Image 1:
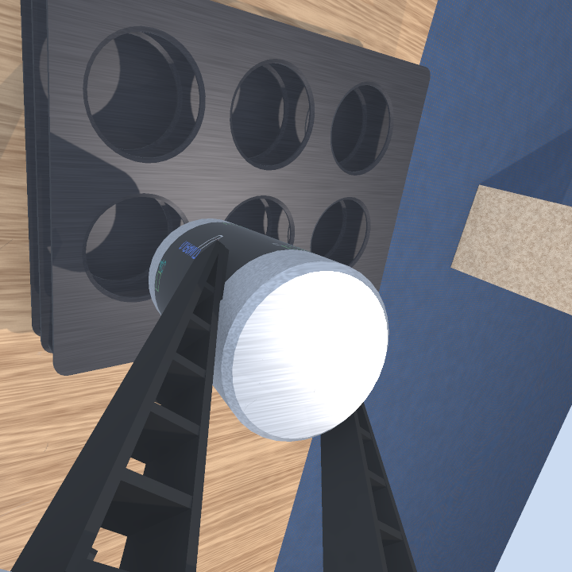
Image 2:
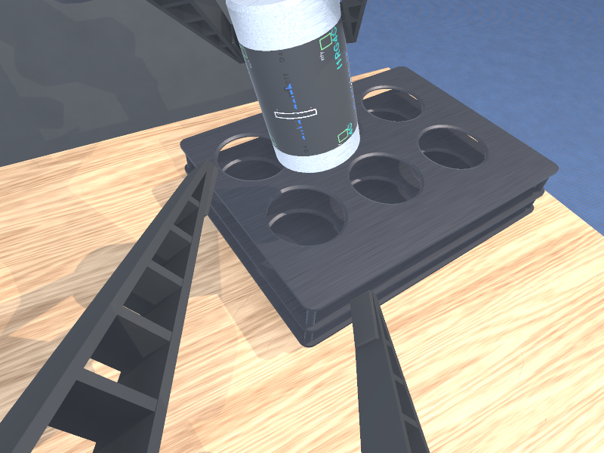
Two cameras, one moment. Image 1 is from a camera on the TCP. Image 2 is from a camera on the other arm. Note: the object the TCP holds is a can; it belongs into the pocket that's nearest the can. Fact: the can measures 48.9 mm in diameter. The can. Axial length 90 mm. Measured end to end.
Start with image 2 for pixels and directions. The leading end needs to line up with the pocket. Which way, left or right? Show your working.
Leading end at (317,146), pocket at (305,214)
Gap along the axis ≈ 49.1 mm
Pushed straight in, it lands at (312,205)
Its miss has a component of 5.9 px right
Scale that way ≈ 1.53 px/mm
Offset = 5.9 / 1.53 = 3.9 mm
Answer: left
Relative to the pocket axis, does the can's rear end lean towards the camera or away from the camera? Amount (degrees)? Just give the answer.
towards, 1°
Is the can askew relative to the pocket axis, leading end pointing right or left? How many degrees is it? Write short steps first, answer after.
Leading end at (317,146)
50 mm back along its center line: (299,67)
If it were straight, that would be at (325,65)
The difference has a component of 26.1 px left
At about 2.03 px/mm, that's 26.1 / 2.03 = 12.9 mm
Its rear end leans asin(12.9 / 50) = 15° that way, so its leading end points right
Answer: right, 15°
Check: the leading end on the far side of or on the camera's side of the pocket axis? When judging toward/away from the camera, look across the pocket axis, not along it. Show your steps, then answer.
Image 2: leading end at (317,146), pocket at (305,214)
Image 1: leading end at (207,276), pocket at (141,249)
Let g be the gap along the axis, d the offset away from image 2's camera, and s the offset to the right in image 2
s ≈ 3.9 mm
In image 2 it looks 39.5 mm out along the axis: 0.69 g + 0.73 d - 0.01 s = 39.5
In image 1 it looks -8.0 mm across the axis (down is positive): -1.0 d - 0.02 s = -8.0
Solving: g = 48.9 mm, d = 7.9 mm
Answer: far side
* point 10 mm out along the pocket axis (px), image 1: (150,256)
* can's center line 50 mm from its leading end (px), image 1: (253,311)
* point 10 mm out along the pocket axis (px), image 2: (306,203)
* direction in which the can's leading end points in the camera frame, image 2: [0.21, 0.65, 0.73]
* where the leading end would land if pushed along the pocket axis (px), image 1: (157,241)
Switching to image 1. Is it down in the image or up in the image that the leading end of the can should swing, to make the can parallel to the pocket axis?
up
